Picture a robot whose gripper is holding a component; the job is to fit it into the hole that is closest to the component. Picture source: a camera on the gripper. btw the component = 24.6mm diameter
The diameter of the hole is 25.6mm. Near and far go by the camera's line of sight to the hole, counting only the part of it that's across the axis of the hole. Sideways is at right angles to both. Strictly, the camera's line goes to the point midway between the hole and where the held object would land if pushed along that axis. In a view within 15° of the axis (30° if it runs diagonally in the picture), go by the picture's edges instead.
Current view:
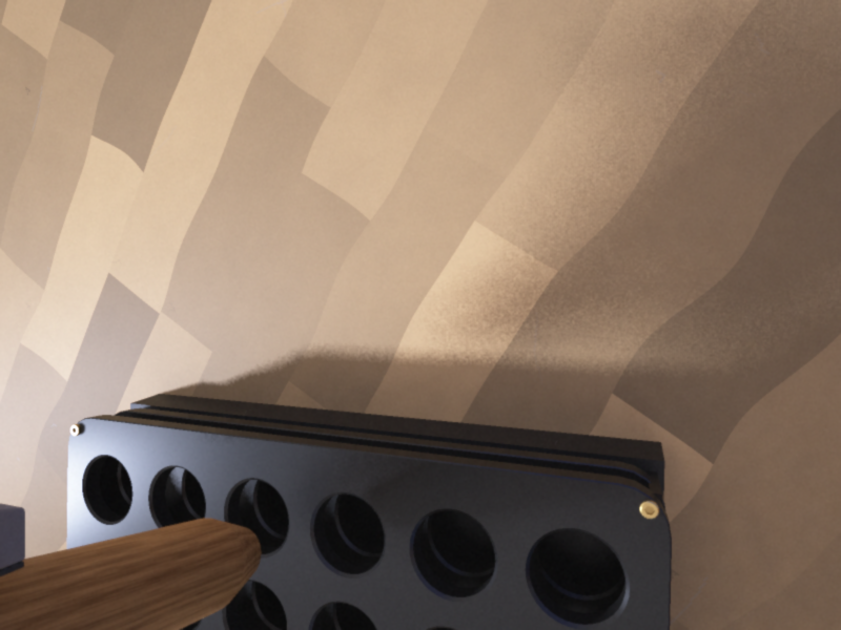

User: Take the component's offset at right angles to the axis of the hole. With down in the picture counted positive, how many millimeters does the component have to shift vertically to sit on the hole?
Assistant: -7.0 mm
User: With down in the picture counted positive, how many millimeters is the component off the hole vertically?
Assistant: 7.0 mm
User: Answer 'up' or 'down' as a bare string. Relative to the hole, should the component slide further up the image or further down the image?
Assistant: up
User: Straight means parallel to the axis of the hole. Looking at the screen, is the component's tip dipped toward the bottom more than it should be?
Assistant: Yes
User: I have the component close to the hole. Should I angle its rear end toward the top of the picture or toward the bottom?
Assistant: Bottom
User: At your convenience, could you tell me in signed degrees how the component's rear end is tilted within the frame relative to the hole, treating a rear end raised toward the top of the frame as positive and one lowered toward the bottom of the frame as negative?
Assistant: +9°
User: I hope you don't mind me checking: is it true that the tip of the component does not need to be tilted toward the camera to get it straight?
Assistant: No
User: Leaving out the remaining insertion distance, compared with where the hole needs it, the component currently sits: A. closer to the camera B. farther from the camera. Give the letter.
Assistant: A
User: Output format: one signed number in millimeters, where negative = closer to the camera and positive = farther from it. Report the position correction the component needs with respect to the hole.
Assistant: 7.0
